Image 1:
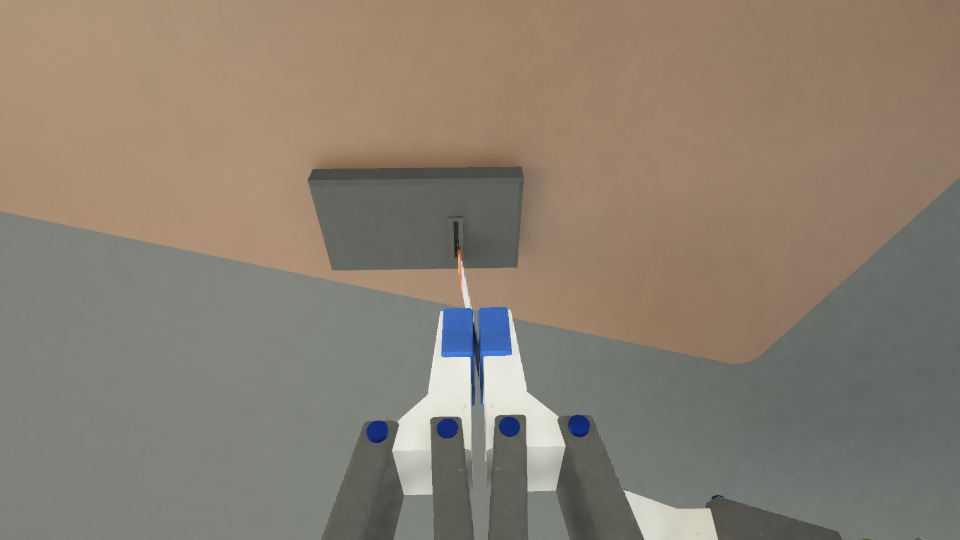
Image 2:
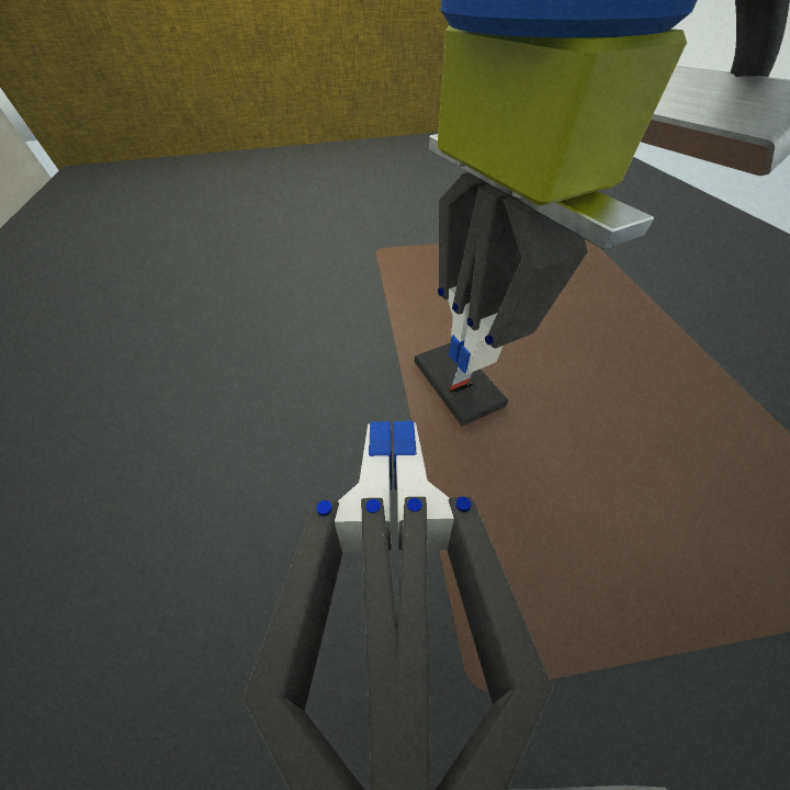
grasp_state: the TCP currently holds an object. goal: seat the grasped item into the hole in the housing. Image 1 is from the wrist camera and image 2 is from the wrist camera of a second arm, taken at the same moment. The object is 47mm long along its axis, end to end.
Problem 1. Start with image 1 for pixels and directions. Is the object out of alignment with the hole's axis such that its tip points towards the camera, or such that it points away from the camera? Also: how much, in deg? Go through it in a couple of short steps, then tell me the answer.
If it were straight, the object would be seen about 40° from end-on
It's seen about 40° from end-on
Its back end leans 40 - 40 = 0°
=> 0°
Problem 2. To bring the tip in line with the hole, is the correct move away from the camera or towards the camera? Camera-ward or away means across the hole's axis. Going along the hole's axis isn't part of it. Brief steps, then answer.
Image 1: tip at [458, 259], hole at [456, 240]
Image 2: tip at [457, 389], hole at [464, 387]
Let g be the gap along the axis, d the offset away from image 1's camera, and s the offset to the right in image 1
s ≈ 0.9 mm
In image 1 it looks 6.5 mm out along the axis: 0.61 g + 0.79 d = 6.5
In image 2 it looks -1.9 mm out along the axis: 0.65 g - 0.5 d - 0.57 s = -1.9
Solving: g = 2.6 mm, d = 6.2 mm
=> Towards
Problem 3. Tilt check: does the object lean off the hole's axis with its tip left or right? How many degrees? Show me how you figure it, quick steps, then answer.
Tip at [458, 259]
30 mm back along its center line: [470, 321]
If it were straight, that would be at [457, 322]
The difference has a component of 12.9 px right
At about 3.27 px/mm, that's 12.9 / 3.27 = 3.9 mm
Its back end leans asin(3.9 / 30) = 7° that way, so its tip points left
=> 7° left
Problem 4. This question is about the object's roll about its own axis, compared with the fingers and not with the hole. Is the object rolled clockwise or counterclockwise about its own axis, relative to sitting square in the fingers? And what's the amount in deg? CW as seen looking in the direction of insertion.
0°
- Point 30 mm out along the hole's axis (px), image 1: [455, 301]
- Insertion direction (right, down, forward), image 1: [-0.02, -0.66, 0.75]
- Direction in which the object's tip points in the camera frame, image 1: [-0.16, -0.65, 0.75]
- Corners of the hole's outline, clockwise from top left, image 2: [454, 391], [472, 383], [474, 384], [455, 392]
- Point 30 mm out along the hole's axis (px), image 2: [471, 358]
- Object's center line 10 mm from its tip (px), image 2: [461, 381]
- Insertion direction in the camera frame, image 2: [0.01, 0.62, 0.79]
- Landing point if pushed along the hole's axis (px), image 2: [457, 391]
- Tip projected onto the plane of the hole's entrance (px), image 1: [458, 254]
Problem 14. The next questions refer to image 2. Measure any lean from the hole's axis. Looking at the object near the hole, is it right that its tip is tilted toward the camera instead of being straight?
No
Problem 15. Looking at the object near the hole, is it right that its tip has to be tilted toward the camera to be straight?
Yes
